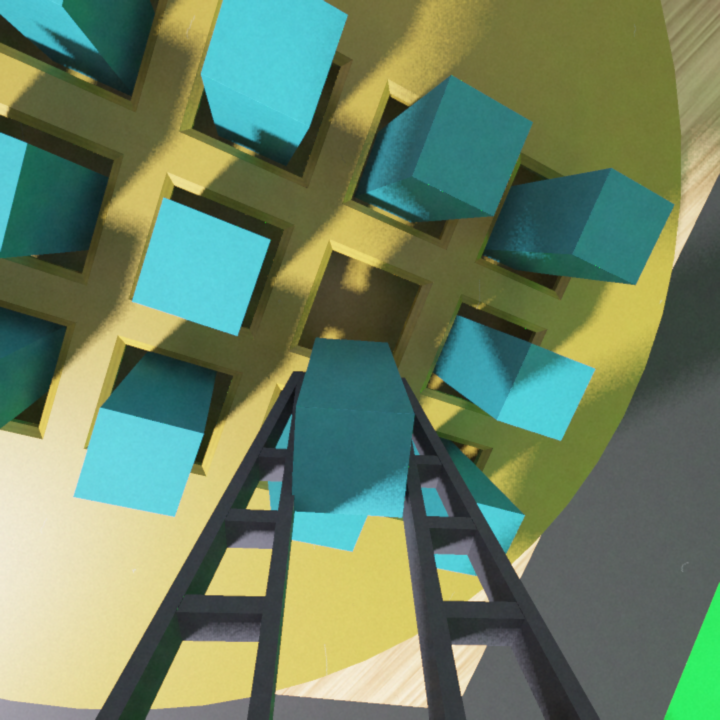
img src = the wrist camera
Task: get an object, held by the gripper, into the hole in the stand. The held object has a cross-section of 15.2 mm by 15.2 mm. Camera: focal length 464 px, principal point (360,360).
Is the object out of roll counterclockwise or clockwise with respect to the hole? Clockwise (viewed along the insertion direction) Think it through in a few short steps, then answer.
Across its tip, its midline runs from (313,372) to (384,376)
Matched to the hole, that would run from (316,362) to (381,386)
So it's rolled about 17° counterclockwise
Final answer: counterclockwise

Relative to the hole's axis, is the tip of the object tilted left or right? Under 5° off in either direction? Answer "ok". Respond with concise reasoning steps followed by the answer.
Tip at (349,374)
30 mm back along its center line: (350,432)
If it were straight, that would be at (389,429)
The difference has a component of 38.5 px left
At about 6.32 px/mm, that's 38.5 / 6.32 = 6.1 mm
Its tail end leans asin(6.1 / 30) = 12° that way, so its tip points right
Final answer: right

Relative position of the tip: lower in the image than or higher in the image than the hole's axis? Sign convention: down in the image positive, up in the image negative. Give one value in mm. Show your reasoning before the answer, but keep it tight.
Tip at (349,374), hole at (362,316)
Gap along the axis ≈ 1.8 mm
Pushed straight in, it lands at (347,372)
Its miss has a component of 55.2 px down in the image
Scale that way ≈ 4.5 px/mm
Offset = 55.2 / 4.5 = 12.3 mm
Final answer: +12.3
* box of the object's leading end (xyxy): [311, 337, 387, 409]
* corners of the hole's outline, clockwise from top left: (333,249), (424,286), (387,376), (297,346)
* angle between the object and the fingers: 17°
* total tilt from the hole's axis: 12°
